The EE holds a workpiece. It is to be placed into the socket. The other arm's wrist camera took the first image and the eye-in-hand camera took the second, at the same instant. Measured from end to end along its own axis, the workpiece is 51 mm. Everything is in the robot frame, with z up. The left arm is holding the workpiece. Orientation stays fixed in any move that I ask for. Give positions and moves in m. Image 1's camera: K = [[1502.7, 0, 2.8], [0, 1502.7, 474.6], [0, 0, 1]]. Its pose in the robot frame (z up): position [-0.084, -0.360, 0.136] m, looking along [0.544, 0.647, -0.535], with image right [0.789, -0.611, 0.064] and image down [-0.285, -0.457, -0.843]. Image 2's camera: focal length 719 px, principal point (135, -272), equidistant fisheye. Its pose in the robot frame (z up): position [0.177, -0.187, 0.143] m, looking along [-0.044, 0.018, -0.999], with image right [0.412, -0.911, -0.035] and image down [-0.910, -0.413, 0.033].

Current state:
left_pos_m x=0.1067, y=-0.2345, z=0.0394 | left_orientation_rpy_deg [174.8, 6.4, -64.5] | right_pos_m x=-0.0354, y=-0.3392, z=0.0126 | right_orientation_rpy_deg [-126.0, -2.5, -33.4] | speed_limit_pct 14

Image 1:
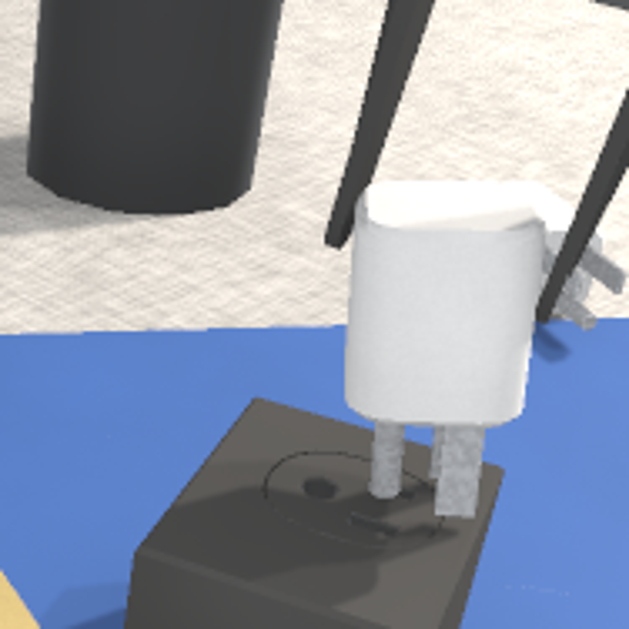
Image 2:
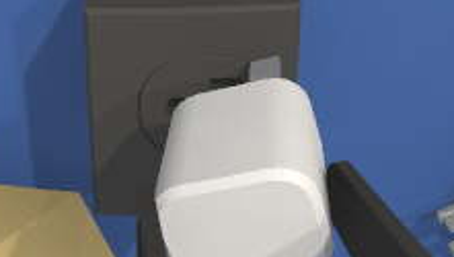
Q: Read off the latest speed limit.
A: 14%
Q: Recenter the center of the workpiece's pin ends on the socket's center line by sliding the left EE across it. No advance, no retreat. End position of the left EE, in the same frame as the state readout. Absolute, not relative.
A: x=0.0977, y=-0.2278, z=0.0394
